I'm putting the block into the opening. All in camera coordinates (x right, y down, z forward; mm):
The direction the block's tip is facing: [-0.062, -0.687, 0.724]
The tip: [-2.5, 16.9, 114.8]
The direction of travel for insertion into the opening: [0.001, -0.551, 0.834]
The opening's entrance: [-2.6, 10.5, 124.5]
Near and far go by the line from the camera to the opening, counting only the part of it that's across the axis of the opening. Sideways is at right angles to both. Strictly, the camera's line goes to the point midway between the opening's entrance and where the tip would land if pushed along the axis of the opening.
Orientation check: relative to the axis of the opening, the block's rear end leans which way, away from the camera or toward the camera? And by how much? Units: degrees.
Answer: 10° away
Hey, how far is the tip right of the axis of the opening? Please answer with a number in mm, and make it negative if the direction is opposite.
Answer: 0.1
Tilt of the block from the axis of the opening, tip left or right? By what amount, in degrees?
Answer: 4° left
